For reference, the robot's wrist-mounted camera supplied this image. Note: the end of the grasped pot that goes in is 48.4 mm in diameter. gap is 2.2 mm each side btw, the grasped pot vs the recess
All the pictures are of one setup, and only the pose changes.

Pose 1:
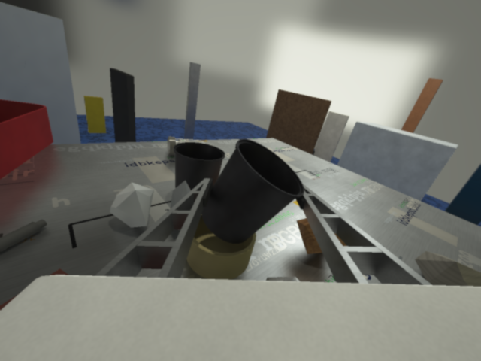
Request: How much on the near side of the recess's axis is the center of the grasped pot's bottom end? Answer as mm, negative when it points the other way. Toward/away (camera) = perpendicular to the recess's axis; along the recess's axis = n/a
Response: -3.0
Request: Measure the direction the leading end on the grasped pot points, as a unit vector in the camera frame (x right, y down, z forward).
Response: [-0.55, 0.70, 0.45]
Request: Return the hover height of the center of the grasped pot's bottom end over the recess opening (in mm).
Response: 9.6 mm

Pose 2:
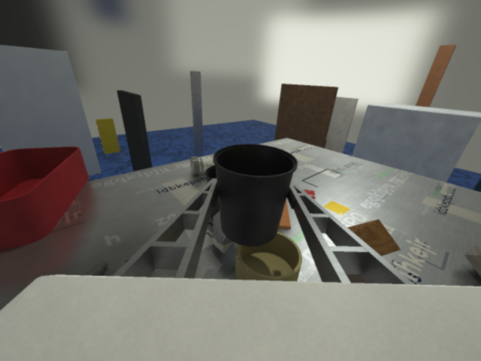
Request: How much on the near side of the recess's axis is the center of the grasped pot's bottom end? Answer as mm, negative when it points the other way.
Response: -0.8
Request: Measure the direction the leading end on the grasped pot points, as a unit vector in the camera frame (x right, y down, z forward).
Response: [-0.04, 0.88, 0.48]
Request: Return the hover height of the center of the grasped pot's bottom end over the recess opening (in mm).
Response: 25.0 mm

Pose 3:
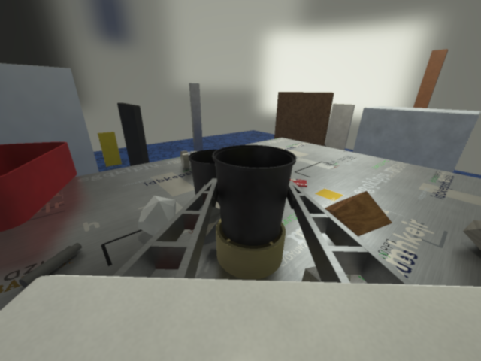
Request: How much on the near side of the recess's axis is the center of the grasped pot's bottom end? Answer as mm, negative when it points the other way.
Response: 0.0
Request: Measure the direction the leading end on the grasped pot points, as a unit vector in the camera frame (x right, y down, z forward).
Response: [-0.02, 0.92, 0.40]
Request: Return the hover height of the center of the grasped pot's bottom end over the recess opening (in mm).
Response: 0.7 mm

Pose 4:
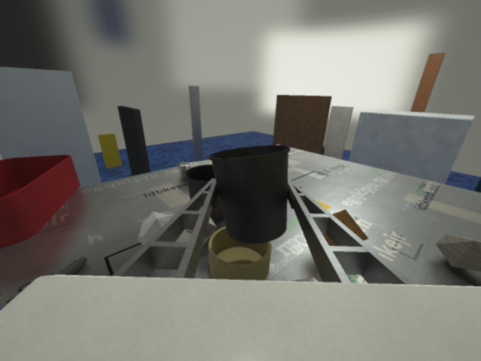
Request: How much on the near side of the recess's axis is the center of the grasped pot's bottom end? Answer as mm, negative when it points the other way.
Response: 13.0
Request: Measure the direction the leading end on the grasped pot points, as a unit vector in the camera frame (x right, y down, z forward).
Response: [0.11, 0.96, 0.26]
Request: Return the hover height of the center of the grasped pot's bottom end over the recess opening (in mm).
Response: 27.7 mm
